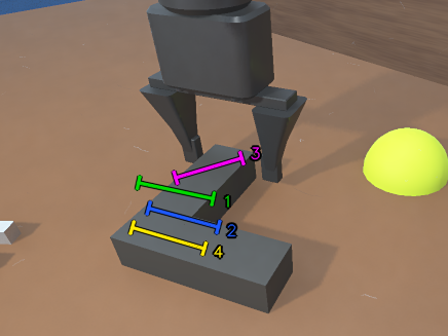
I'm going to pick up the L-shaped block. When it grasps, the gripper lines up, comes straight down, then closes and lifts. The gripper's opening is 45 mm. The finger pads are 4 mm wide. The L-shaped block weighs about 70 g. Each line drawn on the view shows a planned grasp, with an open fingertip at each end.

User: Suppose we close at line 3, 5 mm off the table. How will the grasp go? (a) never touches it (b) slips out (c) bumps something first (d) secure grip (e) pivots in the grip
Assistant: b
